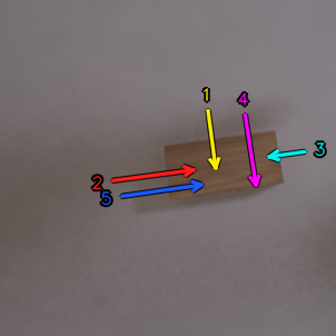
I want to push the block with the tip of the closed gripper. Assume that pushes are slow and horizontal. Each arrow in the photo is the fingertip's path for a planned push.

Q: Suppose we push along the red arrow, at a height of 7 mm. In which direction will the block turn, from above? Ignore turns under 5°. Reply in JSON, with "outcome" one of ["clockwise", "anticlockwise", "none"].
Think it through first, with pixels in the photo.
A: The push goes from [112, 180] to [193, 169].
In the photo, it goes mostly right.
The center of mass is at [223, 165].
The push's line passes through the center of mass.
Pushing right, through the center of mass, slides it with almost no turn.
Answer: {"outcome": "none"}
